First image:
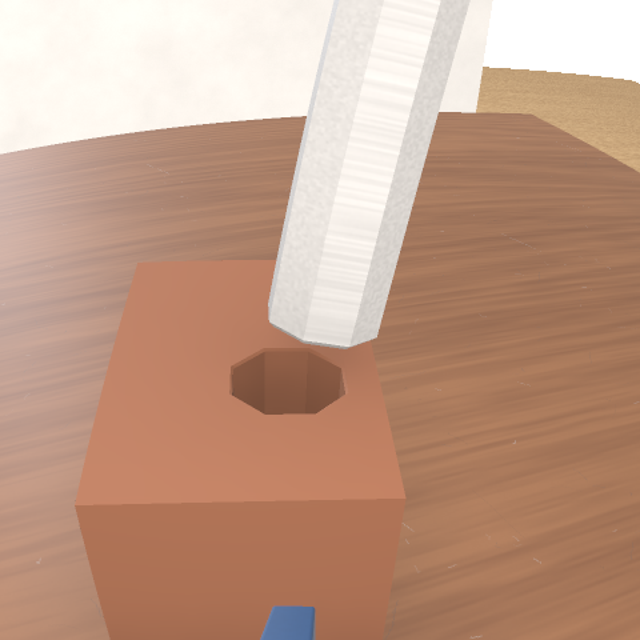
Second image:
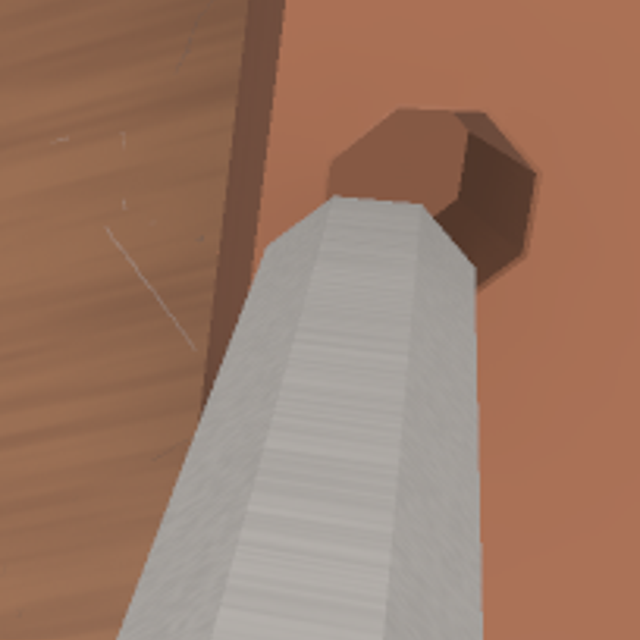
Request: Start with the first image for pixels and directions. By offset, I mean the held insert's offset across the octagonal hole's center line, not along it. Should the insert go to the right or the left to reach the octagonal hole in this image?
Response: The left
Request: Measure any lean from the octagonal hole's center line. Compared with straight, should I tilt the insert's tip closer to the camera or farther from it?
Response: Farther from the camera.
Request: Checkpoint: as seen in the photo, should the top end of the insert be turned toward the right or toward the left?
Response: left
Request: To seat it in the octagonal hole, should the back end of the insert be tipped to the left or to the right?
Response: left
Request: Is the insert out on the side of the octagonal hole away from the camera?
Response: Yes
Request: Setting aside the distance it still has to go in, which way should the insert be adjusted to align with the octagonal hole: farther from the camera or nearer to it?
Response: Nearer
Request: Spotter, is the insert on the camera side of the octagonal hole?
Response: No
